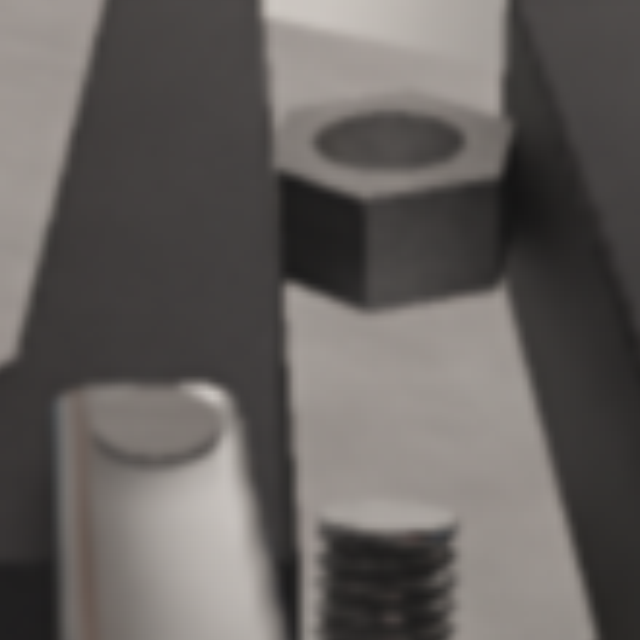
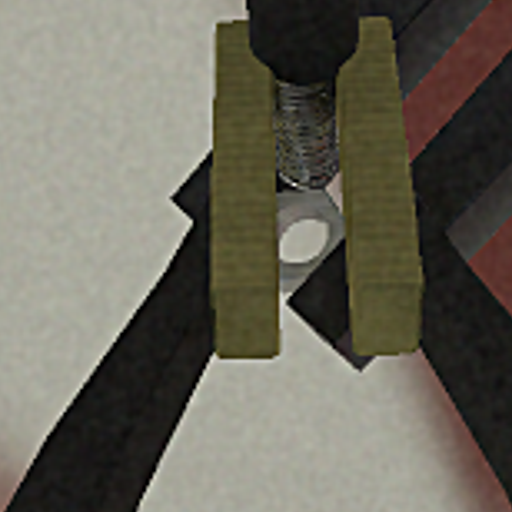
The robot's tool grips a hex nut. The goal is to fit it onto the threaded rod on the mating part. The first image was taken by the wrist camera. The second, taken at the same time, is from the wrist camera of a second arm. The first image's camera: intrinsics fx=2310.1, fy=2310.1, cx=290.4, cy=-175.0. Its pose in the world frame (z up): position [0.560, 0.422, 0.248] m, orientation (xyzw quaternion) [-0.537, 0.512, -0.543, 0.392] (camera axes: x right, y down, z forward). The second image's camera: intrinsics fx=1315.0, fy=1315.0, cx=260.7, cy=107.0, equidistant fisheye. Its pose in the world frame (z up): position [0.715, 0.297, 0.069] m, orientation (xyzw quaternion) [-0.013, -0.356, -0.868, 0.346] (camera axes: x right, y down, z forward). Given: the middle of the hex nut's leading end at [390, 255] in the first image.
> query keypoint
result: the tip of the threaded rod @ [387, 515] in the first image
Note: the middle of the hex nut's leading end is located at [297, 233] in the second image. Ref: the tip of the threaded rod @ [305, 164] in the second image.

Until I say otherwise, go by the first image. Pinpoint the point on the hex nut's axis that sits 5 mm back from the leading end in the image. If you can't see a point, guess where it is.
[389, 171]
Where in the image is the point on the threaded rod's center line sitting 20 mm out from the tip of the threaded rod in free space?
[398, 141]
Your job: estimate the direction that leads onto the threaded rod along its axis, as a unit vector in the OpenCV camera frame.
[-0.03, 1.00, -0.08]
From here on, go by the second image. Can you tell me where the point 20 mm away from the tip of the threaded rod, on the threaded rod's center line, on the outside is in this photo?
[306, 253]
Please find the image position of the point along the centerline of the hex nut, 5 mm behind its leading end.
[305, 244]
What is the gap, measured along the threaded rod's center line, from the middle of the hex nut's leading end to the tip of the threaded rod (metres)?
0.014
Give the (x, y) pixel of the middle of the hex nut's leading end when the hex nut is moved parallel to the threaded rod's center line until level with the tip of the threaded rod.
[296, 171]
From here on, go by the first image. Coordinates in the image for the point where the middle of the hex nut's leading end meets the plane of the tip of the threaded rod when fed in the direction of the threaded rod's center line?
[383, 509]
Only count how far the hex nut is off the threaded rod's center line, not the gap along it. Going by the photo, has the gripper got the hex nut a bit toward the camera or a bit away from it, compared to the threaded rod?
A bit away from the camera, 2 mm.
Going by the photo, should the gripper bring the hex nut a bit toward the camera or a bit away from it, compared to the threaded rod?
A bit toward the camera, 2 mm.
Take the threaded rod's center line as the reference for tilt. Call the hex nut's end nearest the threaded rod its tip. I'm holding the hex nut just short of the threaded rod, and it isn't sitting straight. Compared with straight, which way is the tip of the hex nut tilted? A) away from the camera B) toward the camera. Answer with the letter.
A
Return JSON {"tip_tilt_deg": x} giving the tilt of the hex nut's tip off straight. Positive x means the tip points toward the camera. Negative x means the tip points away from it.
{"tip_tilt_deg": -20}
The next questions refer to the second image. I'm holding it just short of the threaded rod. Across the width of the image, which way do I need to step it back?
To the right.
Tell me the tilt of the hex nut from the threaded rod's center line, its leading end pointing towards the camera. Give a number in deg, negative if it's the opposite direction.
17
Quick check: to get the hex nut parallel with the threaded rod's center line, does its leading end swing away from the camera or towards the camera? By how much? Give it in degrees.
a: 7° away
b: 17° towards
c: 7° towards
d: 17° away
d
